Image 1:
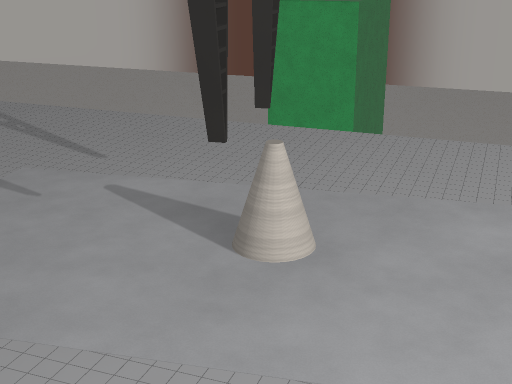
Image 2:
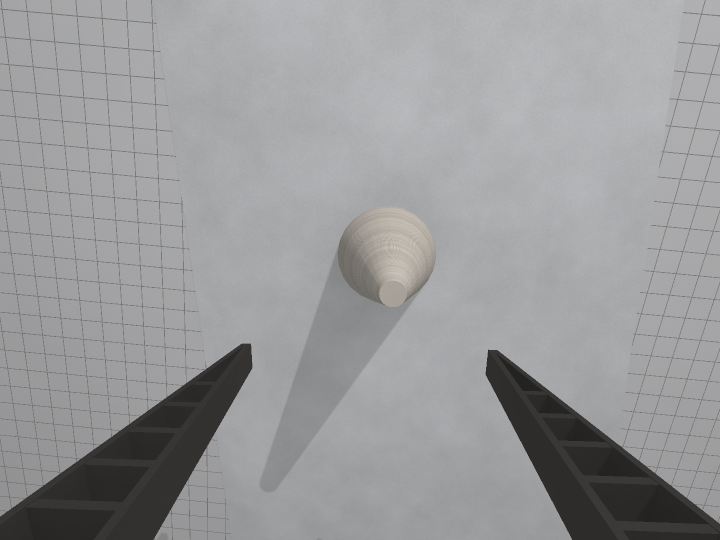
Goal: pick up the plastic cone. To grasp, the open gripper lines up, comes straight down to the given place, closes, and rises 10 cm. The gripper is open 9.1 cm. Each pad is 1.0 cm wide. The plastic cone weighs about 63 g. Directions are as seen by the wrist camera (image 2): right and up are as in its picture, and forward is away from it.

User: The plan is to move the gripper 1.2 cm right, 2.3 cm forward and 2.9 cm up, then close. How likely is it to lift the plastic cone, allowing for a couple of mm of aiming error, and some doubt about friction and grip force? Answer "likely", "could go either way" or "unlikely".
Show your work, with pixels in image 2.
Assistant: Open fingertips: (292, 280) and (496, 284)
Their height above the table: 4.9 cm
Way in: clear.
The fingers overlap it by 2.1 cm from their tips.
Width at the pads: 2.3 cm
Once gripped, the pads press on it about 20° from head-on.
Weight: about 63 g
Center of mass: (388, 264), 0.2 cm horizontally from the middle of where it's gripped
The pads can hold that.
Answer: likely

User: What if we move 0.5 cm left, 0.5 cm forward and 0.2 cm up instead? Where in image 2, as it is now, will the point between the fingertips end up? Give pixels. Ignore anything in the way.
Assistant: (355, 349)

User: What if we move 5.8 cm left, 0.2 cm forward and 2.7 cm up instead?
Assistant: (220, 289)

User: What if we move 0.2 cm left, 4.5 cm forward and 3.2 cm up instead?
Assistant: (361, 275)

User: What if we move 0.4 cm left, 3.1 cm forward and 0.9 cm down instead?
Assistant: (358, 362)
